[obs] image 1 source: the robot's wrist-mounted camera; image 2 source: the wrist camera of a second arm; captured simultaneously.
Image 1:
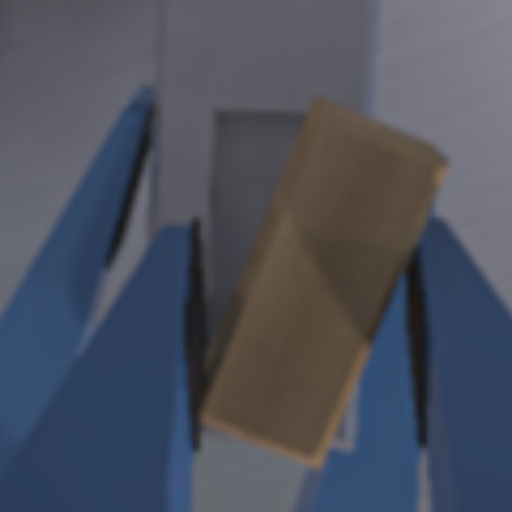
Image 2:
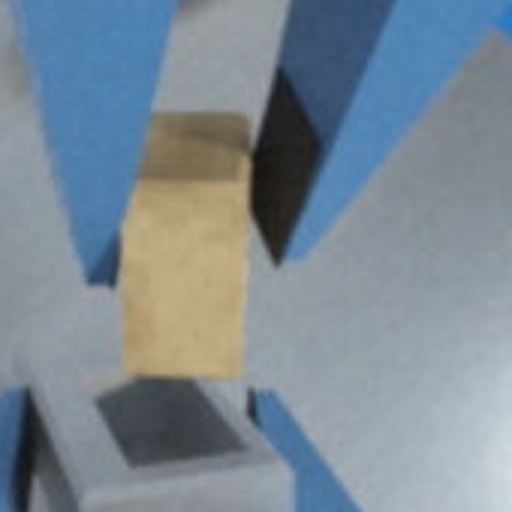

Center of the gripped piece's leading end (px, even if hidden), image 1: [315, 255]
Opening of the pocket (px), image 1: [270, 257]
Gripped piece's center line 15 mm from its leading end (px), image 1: [317, 278]
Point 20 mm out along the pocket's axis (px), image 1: [263, 267]
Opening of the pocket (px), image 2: [156, 407]
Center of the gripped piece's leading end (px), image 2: [190, 325]
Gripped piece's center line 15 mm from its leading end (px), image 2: [192, 212]
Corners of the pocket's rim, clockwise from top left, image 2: [77, 372], [177, 358], [250, 450], [129, 468]
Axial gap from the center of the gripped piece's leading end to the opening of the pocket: 10.3 mm
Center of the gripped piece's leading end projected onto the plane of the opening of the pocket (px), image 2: [193, 399]
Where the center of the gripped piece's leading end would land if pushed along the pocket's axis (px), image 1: [316, 251]
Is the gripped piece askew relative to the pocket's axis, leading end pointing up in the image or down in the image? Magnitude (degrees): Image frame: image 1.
Up, 6°
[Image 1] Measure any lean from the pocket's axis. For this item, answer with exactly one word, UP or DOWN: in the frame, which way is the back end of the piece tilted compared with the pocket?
DOWN
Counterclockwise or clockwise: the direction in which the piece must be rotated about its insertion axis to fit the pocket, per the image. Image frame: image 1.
counterclockwise
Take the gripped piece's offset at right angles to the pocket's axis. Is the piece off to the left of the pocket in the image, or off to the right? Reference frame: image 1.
It's off to the right.
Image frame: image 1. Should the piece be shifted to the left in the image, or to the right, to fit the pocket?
It should be shifted to the left.
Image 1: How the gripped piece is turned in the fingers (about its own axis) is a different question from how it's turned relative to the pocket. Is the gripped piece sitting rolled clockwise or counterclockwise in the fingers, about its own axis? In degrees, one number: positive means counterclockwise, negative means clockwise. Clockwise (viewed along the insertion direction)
-24
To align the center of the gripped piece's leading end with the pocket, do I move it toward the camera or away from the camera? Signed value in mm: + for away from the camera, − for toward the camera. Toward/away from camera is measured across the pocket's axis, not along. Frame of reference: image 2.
-2.2
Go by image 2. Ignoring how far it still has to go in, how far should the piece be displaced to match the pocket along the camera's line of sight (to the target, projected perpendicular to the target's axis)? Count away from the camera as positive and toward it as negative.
-2.2 mm
